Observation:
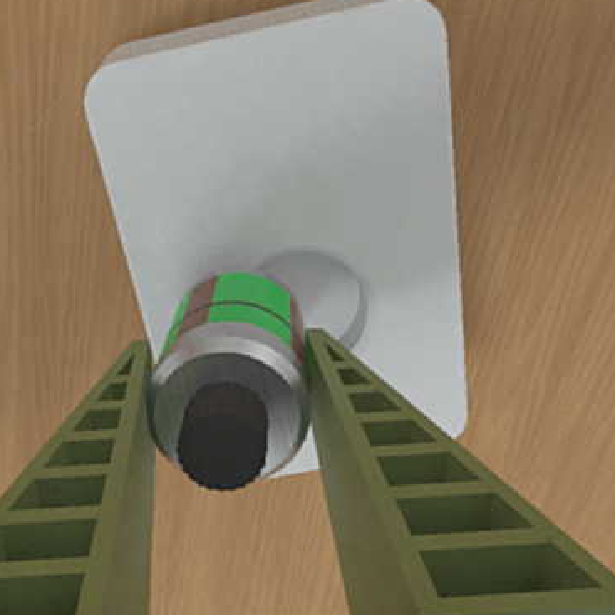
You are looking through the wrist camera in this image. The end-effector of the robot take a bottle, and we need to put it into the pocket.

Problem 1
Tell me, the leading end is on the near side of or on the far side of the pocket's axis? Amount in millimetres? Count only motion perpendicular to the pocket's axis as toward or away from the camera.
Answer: 3.2 mm to the near side
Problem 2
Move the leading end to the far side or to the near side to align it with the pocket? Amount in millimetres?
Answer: 3.2 mm to the far side
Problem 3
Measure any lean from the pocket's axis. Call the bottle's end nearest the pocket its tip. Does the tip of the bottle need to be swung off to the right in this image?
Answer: No.
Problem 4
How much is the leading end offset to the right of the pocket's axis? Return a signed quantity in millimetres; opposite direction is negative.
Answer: -14.2
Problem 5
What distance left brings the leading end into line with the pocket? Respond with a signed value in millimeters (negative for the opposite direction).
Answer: -14.2
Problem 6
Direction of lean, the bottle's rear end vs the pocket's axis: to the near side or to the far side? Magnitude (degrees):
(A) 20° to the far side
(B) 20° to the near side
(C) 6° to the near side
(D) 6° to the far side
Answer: C
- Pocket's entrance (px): [300, 319]
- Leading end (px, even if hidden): [239, 326]
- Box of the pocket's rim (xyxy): [232, 254, 369, 379]
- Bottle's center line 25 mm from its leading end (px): [233, 369]
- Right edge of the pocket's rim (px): [368, 305]
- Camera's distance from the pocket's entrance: 18.6 cm
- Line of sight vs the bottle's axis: 20°
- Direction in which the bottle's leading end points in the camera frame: [0.07, -0.42, 0.90]
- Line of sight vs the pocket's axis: 26°
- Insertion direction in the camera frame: [-0.04, -0.50, 0.87]
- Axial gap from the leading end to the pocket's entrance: 3.5 mm
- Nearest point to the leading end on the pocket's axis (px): [302, 326]
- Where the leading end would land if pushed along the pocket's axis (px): [239, 320]
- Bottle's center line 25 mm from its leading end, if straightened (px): [246, 379]
